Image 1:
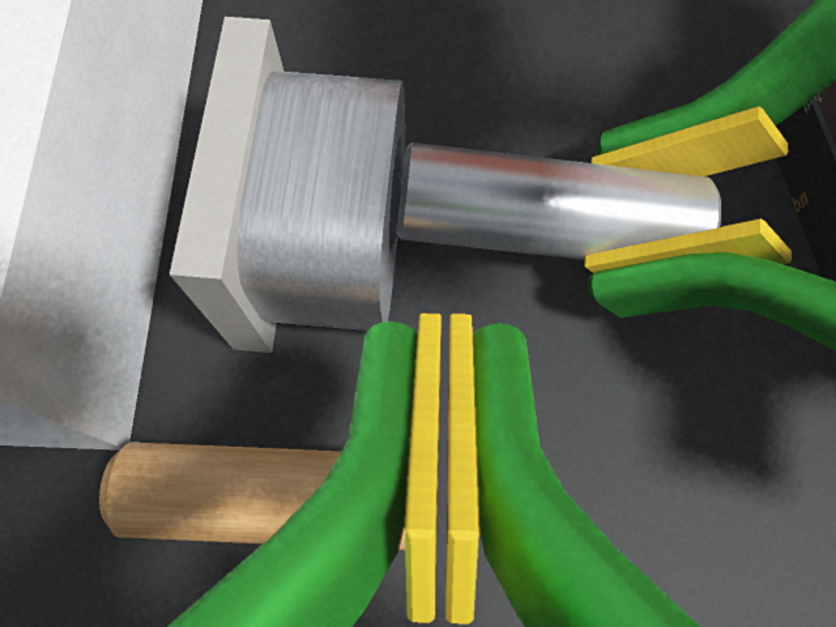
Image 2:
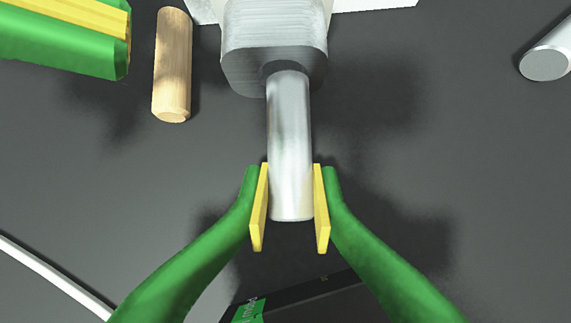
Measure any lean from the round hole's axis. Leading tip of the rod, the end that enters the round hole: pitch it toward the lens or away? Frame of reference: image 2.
Away
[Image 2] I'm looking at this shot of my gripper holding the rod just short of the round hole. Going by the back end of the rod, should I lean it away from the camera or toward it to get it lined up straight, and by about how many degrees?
Toward the camera, 4.3°
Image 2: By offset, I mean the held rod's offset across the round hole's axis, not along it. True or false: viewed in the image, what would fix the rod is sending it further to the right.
False
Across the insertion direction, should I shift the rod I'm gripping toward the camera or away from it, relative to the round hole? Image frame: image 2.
I should shift it toward the camera.
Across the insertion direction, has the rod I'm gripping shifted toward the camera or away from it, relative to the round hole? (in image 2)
It has shifted away from the camera.
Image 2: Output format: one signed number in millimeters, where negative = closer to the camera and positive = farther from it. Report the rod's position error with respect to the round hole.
1.1
